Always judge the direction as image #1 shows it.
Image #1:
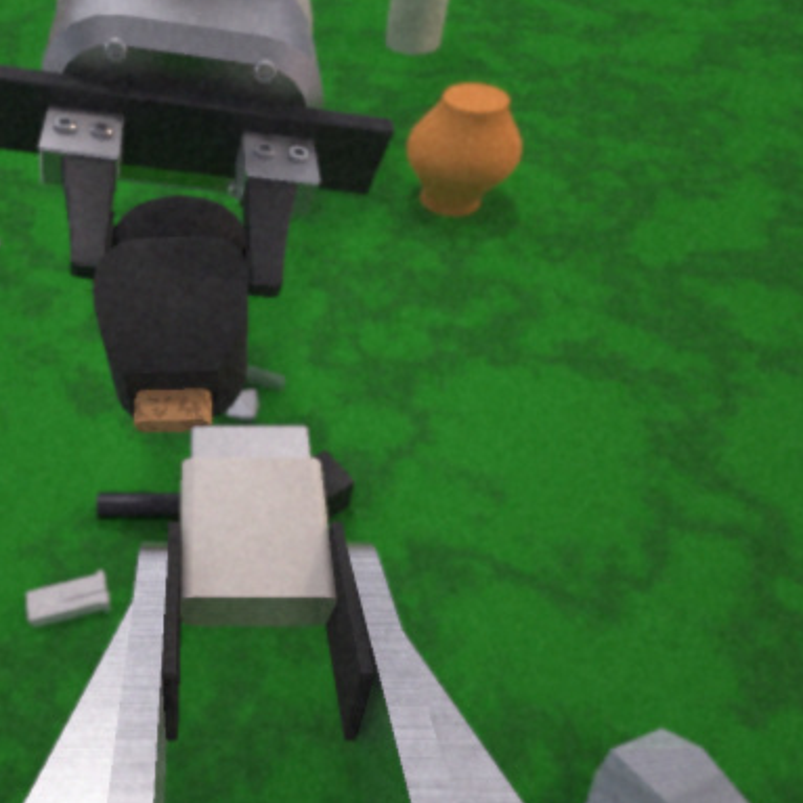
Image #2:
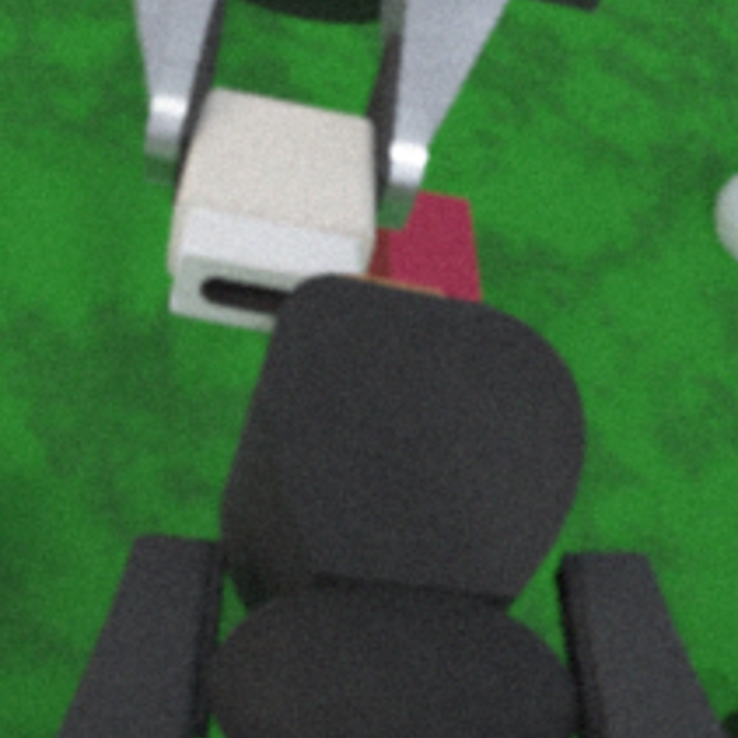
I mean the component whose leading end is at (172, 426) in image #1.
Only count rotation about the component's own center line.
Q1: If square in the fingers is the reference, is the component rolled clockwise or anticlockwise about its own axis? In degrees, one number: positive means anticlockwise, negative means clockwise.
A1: 11
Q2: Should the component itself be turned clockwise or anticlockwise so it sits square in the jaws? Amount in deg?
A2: clockwise, 11 degrees
